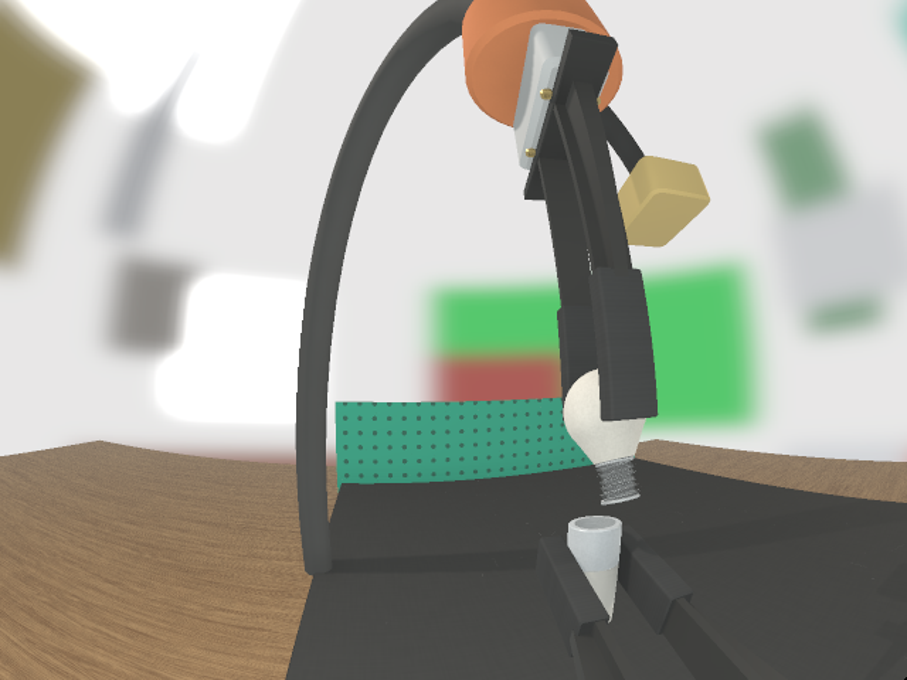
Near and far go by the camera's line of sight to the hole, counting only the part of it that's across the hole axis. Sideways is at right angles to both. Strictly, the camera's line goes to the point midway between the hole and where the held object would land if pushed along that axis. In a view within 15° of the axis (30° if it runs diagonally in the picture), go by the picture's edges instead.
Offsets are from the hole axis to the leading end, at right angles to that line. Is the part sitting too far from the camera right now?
No
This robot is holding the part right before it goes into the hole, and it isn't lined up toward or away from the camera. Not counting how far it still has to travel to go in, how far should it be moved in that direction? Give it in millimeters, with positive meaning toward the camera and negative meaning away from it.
-5.0 mm
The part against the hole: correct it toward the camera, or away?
away
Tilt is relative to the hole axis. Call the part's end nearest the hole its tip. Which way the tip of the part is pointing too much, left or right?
It points too much to the right.
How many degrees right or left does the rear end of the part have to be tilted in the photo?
10° right.
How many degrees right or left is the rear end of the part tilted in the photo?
10° left.
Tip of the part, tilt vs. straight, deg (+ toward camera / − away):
10°
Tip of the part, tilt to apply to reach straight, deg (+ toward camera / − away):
-10°
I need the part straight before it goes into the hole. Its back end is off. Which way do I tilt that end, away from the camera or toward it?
Toward the camera.
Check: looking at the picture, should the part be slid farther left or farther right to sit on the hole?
Farther left
